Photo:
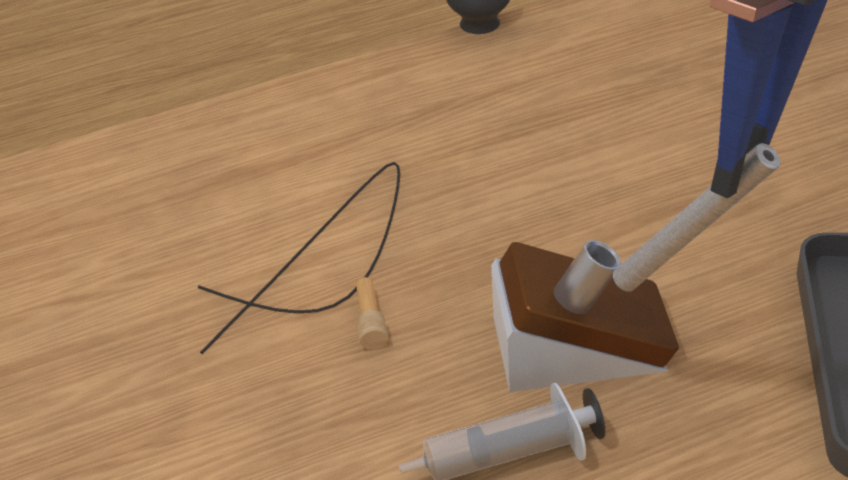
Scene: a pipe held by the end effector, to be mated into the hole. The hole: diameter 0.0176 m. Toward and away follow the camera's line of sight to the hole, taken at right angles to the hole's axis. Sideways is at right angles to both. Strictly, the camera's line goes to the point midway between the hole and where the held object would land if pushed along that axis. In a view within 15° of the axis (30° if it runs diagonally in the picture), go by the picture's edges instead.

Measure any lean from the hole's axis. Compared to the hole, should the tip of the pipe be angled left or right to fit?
Right.
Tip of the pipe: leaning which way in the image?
Left
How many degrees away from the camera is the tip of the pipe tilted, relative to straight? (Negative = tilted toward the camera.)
12°
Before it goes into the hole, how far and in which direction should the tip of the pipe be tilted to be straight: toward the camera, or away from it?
12° toward the camera
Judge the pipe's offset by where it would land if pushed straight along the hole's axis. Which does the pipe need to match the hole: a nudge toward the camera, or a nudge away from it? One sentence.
It needs a nudge away from the camera.
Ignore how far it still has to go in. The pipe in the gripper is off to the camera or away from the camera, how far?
To the camera, 15 mm.
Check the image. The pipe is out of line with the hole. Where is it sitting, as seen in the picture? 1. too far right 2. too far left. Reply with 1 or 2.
1
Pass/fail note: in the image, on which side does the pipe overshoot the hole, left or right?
Right
